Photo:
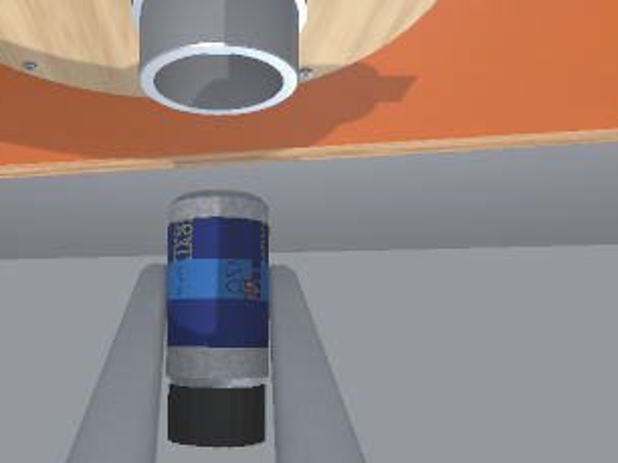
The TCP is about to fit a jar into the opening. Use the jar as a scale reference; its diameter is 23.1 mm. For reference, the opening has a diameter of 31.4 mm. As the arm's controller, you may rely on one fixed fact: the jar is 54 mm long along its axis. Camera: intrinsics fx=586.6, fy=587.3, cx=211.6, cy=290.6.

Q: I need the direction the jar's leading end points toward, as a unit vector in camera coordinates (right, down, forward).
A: [0.01, -1.00, 0.08]

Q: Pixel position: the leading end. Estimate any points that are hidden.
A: [218, 200]

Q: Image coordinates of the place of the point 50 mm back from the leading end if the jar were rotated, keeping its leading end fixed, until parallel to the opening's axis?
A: [216, 420]

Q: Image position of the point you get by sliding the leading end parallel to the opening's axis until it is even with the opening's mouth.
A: [219, 78]

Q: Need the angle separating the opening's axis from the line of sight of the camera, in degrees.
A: 66 degrees

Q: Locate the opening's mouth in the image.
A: [218, 84]

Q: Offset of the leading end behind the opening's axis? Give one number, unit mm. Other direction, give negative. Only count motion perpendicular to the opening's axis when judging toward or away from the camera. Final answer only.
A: -4

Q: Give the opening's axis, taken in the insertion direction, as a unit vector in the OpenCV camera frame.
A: [0.01, -1.00, 0.09]

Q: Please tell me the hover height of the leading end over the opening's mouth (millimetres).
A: 29 mm

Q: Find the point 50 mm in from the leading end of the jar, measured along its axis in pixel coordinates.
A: [216, 420]

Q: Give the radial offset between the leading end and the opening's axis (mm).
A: 4 mm
